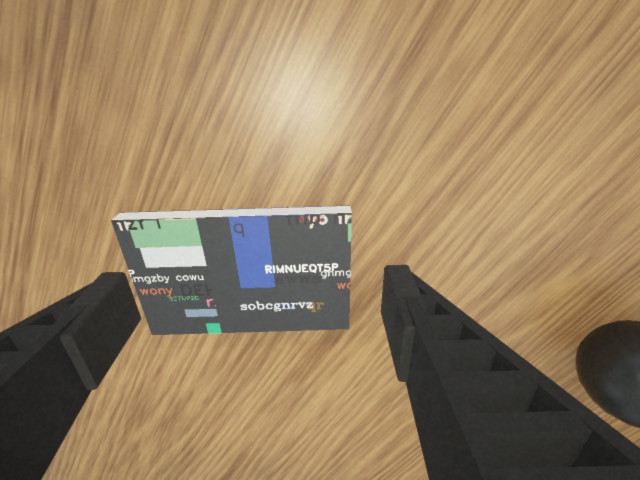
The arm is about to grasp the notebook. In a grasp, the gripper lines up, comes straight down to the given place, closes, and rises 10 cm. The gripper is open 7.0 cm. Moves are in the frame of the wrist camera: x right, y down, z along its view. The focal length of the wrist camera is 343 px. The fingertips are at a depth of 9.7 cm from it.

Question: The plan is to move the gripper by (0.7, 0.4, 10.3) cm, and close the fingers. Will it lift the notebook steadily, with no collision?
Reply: No

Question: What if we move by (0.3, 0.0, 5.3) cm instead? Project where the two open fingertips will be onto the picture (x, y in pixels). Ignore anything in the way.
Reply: (205, 276) and (366, 272)

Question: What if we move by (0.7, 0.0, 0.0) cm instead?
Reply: (159, 296) and (406, 289)
